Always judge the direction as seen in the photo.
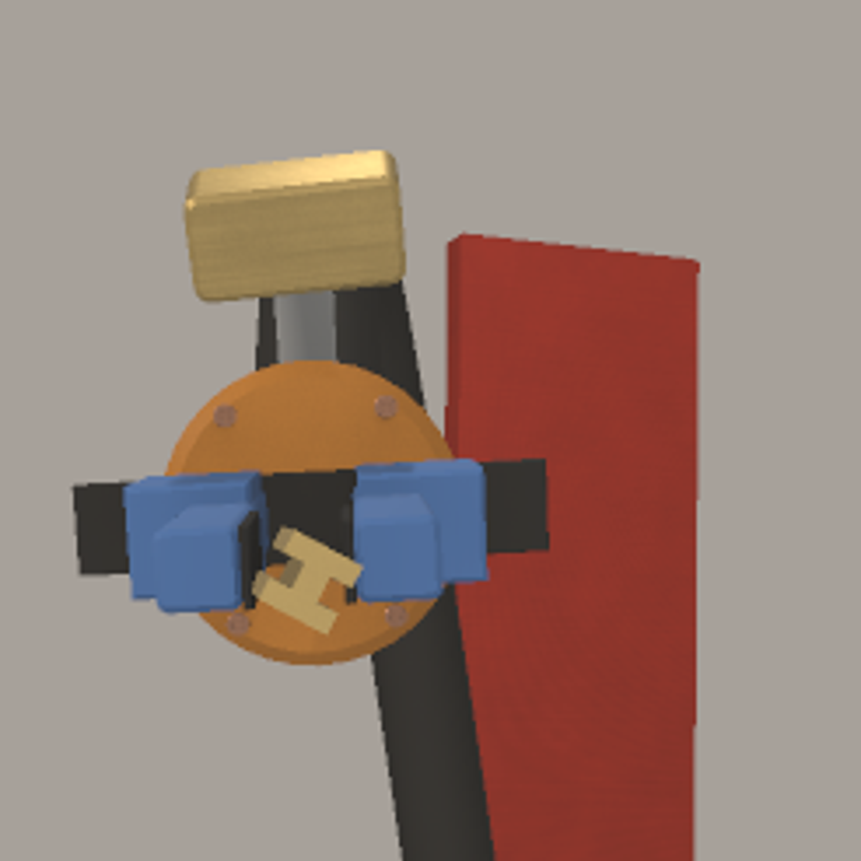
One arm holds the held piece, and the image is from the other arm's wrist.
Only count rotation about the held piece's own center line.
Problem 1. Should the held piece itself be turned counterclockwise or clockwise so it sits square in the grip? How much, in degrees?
Counterclockwise, 31 degrees
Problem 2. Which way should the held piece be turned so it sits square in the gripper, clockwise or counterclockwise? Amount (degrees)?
Counterclockwise, 31 degrees
